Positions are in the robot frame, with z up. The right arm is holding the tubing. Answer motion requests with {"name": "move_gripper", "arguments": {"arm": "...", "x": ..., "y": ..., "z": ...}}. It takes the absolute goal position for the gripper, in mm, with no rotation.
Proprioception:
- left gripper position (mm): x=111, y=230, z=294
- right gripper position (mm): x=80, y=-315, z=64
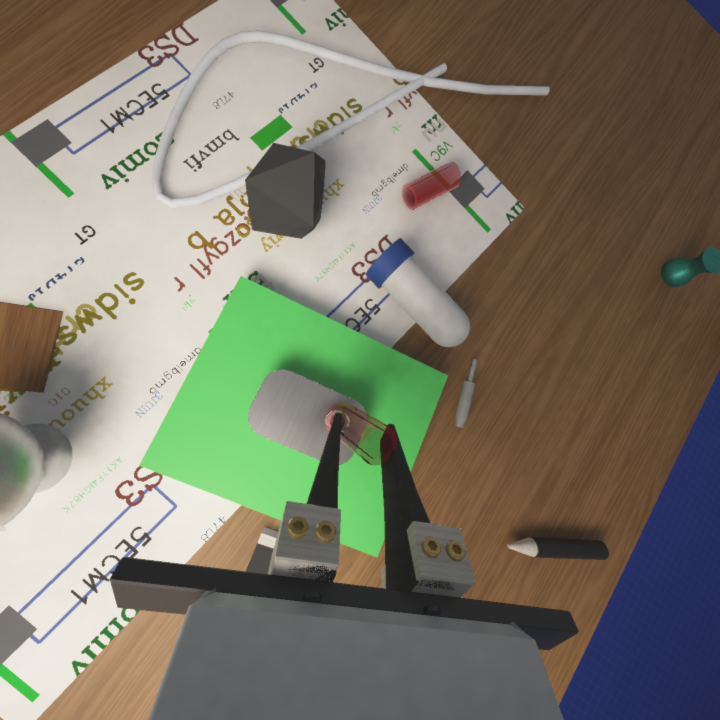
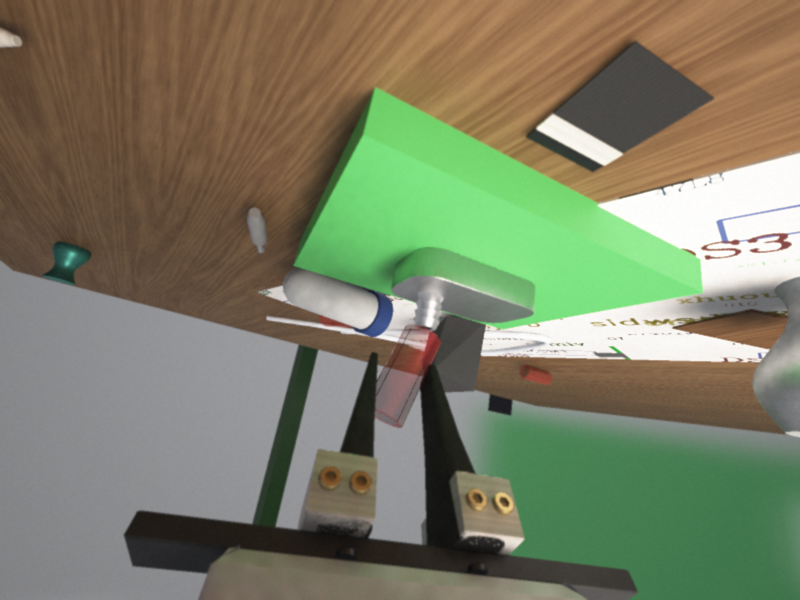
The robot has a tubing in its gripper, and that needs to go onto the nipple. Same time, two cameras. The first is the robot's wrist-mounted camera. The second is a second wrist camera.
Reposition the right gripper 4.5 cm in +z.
{"name": "move_gripper", "arguments": {"arm": "right", "x": 80, "y": -315, "z": 109}}
